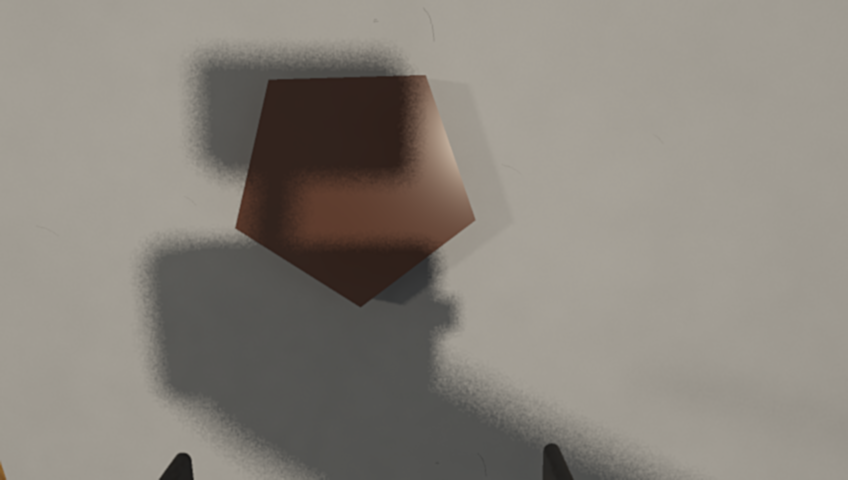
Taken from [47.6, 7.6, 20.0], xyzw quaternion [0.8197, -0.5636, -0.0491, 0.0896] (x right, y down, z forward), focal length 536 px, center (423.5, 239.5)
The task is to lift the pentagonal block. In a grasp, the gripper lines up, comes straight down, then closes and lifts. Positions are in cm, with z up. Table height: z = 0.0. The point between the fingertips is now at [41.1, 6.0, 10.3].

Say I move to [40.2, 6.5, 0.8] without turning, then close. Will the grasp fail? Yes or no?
Yes

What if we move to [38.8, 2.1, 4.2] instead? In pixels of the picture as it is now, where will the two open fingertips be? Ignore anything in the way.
[365, 451] and [578, 445]

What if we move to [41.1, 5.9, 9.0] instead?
[222, 437] and [533, 429]
